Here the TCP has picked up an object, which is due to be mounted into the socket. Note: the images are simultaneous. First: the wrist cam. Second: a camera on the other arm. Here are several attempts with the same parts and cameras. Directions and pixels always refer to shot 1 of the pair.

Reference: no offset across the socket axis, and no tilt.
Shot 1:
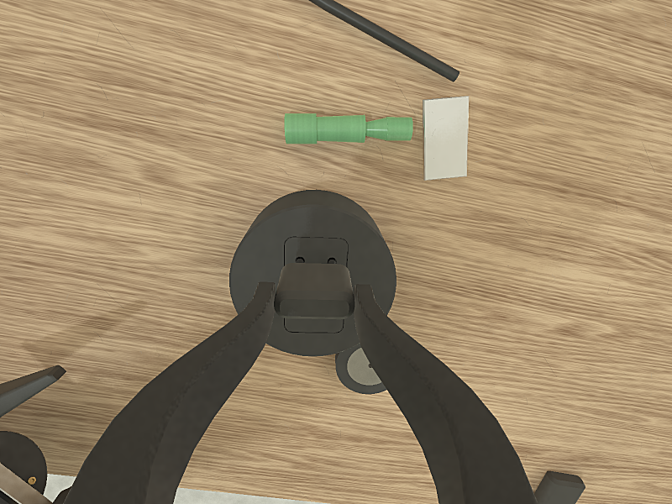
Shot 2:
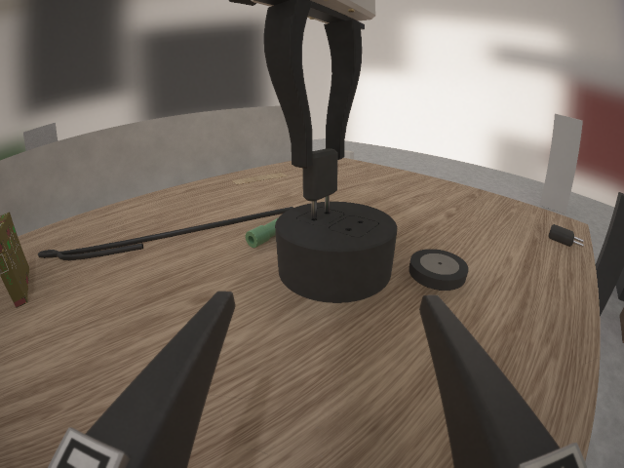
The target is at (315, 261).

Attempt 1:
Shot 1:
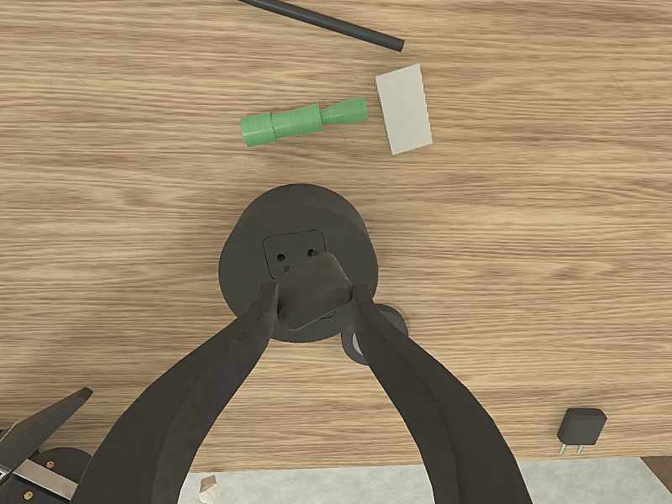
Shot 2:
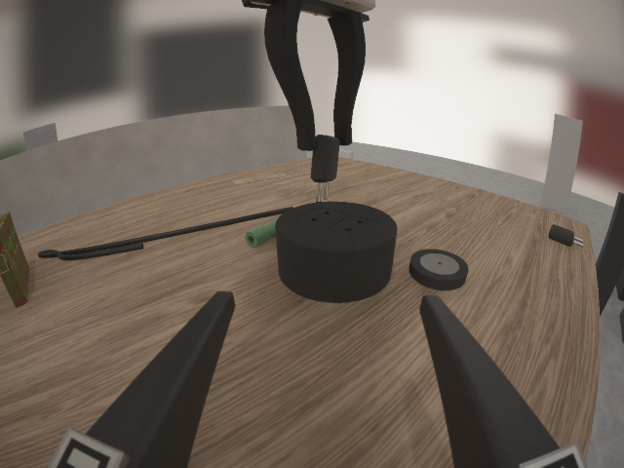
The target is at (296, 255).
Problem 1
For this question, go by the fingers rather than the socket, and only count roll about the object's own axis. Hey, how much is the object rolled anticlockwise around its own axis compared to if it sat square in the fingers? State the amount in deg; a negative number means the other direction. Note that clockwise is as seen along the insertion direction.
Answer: 28

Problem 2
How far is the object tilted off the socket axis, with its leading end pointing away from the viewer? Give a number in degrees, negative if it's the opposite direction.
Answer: 4

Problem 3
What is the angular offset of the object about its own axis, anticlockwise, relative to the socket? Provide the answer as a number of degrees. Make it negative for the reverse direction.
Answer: 17

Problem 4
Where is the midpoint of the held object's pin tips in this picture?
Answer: (300, 260)

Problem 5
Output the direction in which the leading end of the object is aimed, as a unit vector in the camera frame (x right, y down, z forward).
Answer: [-0.23, -0.34, 0.91]

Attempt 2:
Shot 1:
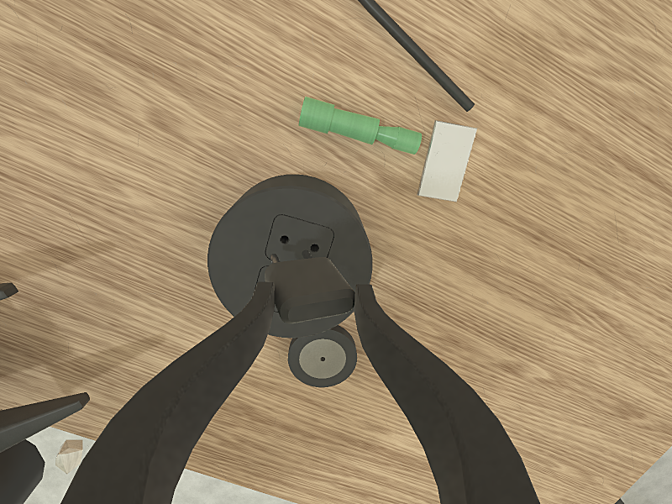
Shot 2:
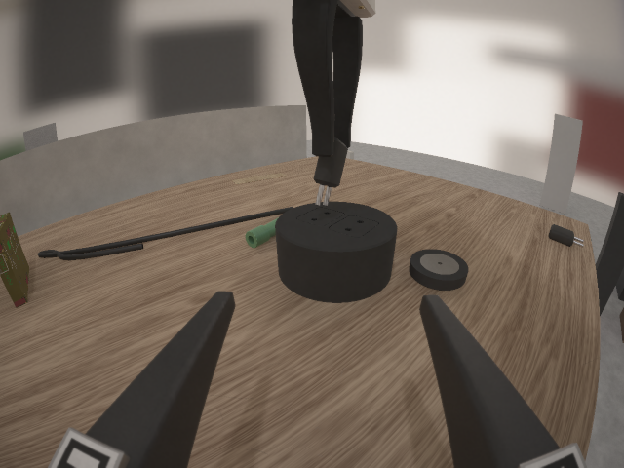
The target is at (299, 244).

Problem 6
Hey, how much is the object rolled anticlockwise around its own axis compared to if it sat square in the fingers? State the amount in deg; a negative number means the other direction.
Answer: -1

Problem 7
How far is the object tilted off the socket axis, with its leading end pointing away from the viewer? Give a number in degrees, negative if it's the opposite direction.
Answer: -4

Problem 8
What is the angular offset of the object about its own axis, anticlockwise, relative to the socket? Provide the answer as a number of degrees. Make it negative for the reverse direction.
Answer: 15

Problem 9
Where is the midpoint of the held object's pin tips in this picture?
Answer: (289, 254)

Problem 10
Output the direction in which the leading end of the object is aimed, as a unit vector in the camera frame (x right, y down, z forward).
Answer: [-0.38, -0.42, 0.82]

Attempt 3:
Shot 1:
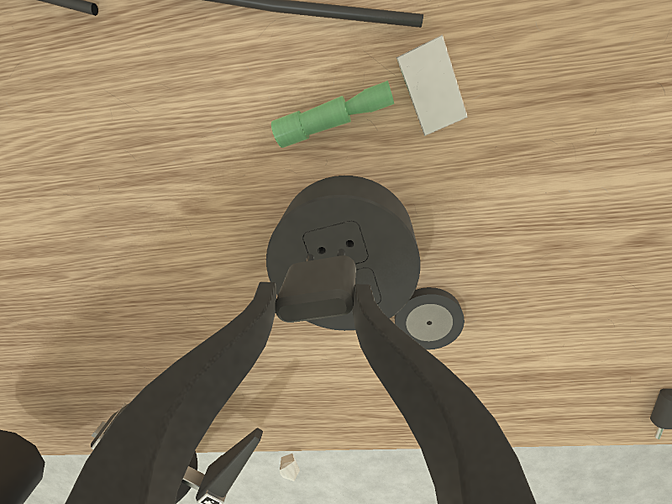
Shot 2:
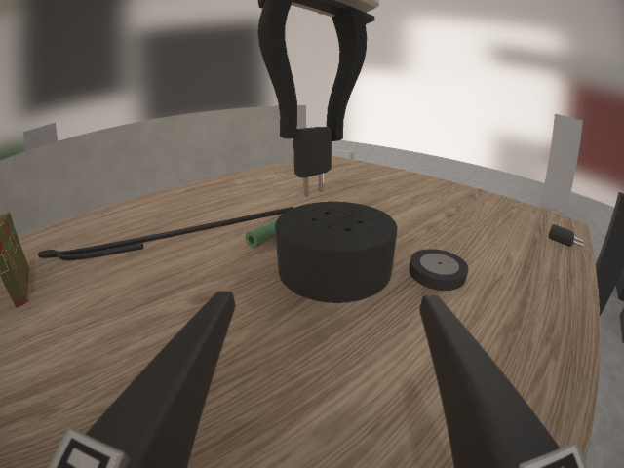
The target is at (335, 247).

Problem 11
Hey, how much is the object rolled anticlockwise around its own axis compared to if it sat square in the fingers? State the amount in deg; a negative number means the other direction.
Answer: 16

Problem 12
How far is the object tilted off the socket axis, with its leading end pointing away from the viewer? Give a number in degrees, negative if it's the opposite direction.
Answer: 0

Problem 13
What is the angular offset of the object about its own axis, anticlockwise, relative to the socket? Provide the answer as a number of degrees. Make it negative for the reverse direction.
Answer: -4

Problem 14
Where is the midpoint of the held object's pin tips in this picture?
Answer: (325, 254)

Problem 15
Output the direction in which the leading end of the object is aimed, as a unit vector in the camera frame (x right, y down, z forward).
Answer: [0.08, -0.43, 0.90]

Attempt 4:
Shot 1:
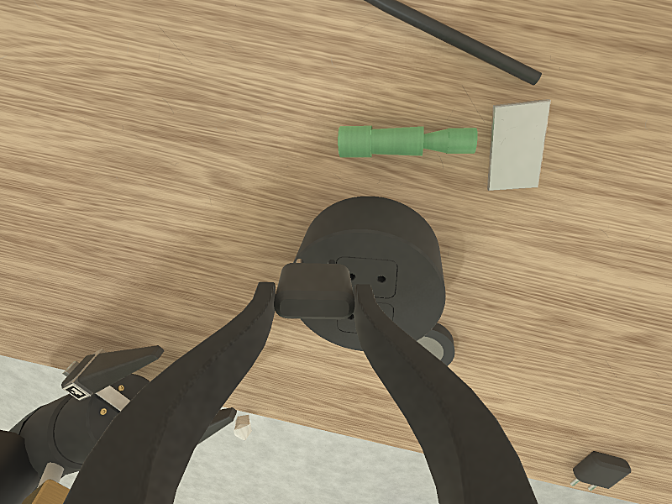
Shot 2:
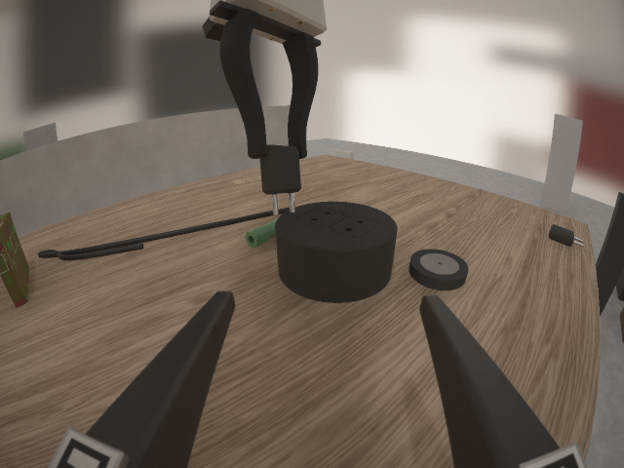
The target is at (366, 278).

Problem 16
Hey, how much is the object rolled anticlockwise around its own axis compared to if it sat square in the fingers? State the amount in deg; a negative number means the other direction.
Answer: 0

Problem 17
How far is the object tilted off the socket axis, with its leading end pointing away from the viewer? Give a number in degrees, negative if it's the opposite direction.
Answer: 16

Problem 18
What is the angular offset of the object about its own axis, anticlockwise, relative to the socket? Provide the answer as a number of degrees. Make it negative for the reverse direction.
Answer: -3

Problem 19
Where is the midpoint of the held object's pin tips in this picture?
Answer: (315, 262)

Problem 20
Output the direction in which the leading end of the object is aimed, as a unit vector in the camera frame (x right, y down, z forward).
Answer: [-0.05, -0.33, 0.94]

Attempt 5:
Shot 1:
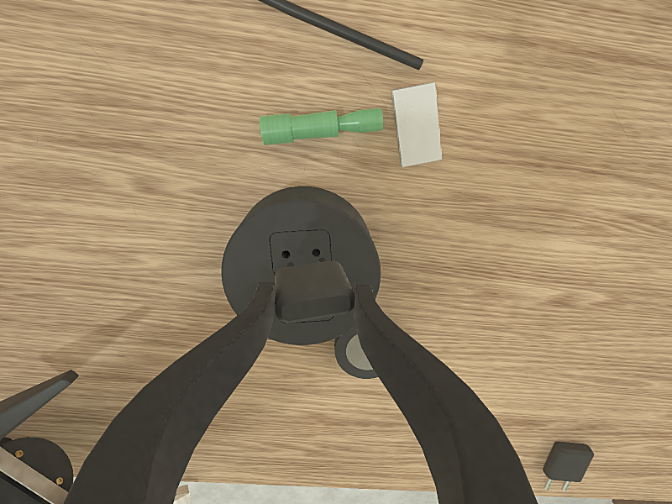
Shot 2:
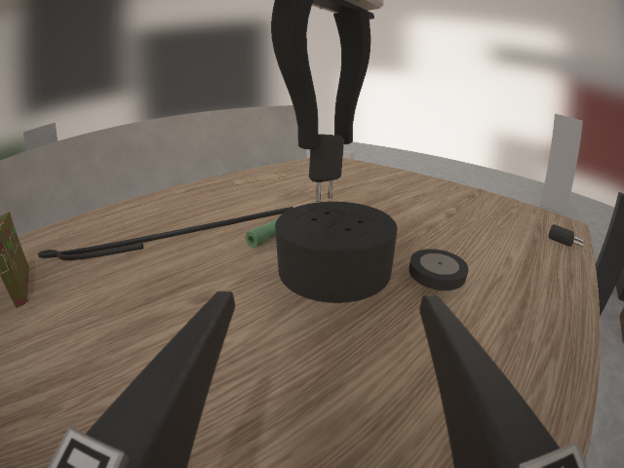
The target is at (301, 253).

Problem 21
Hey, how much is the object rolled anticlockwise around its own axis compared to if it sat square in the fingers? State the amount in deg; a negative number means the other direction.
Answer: 8

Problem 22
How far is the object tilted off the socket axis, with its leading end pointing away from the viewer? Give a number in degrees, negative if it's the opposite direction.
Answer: 1

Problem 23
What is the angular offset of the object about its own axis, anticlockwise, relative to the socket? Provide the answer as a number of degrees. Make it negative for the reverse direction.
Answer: 3

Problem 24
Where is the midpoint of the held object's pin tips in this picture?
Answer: (306, 262)

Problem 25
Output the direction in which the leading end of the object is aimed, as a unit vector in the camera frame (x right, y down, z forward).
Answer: [-0.17, -0.32, 0.93]
